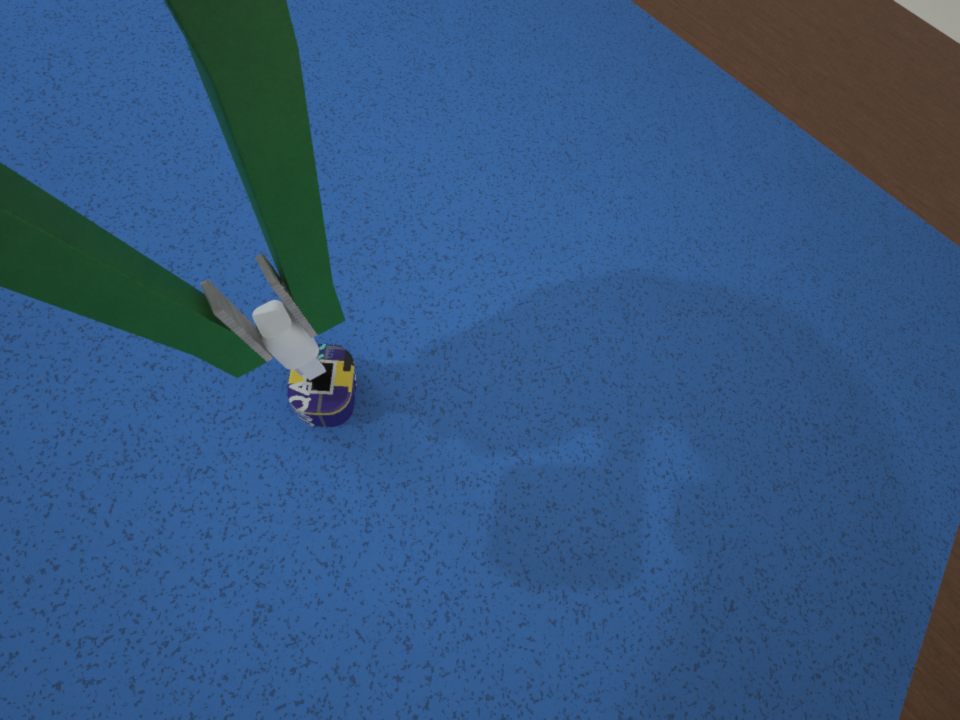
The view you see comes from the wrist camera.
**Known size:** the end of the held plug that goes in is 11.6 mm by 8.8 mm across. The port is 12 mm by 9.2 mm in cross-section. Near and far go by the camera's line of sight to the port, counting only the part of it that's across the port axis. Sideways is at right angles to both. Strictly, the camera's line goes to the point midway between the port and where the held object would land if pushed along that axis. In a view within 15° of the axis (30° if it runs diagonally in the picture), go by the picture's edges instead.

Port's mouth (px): (322, 376)
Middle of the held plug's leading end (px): (311, 364)
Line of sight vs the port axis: 23.3°
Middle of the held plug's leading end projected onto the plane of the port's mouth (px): (315, 372)

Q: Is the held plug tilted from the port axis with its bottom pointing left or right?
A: Right

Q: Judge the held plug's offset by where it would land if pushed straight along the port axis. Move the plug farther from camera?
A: No

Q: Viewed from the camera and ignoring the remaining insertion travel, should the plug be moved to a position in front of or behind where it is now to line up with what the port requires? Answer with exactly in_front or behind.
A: in_front

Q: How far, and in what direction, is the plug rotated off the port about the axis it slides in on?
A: 32.4 degrees counterclockwise

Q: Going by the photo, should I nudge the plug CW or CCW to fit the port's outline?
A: Nudge it 32.4° CW.

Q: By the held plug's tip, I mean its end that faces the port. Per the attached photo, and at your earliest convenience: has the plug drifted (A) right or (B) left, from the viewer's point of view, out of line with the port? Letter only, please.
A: B
